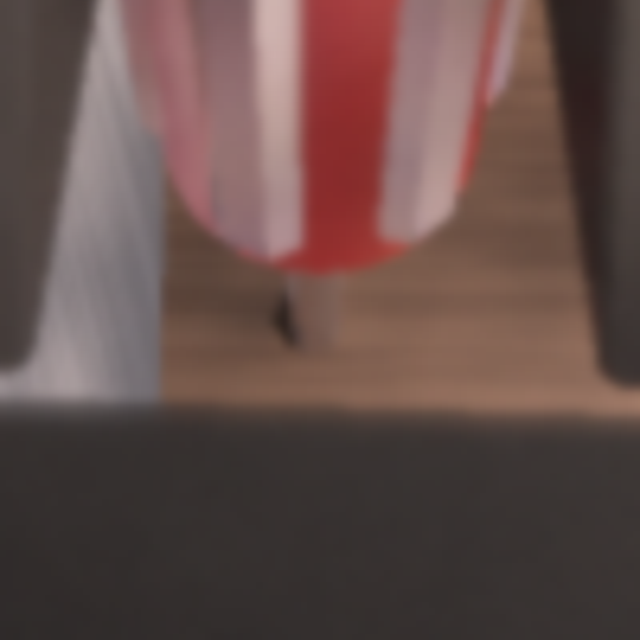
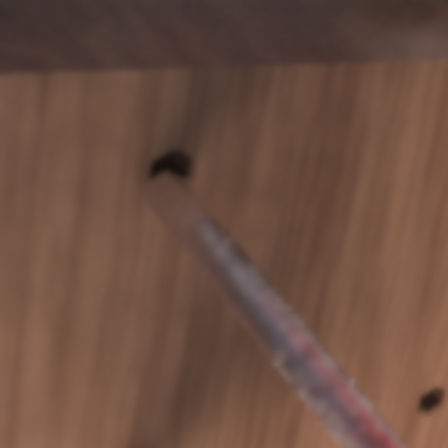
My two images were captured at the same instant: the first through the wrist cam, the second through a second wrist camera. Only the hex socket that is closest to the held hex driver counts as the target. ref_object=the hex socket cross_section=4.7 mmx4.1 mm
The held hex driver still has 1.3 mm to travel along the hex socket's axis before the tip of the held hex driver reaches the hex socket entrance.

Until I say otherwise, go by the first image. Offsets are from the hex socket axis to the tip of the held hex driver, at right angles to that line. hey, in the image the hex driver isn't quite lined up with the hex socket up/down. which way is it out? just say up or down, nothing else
down
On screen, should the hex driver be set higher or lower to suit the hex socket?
higher
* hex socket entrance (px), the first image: [302, 318]
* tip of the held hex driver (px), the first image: [315, 332]
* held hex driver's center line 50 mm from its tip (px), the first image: [318, 181]
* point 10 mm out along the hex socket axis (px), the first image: [302, 292]
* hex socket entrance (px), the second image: [173, 170]
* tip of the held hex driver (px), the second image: [162, 187]
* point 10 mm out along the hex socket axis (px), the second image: [214, 219]
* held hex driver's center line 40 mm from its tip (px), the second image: [346, 412]
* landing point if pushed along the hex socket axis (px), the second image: [157, 181]
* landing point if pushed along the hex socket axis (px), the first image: [315, 335]
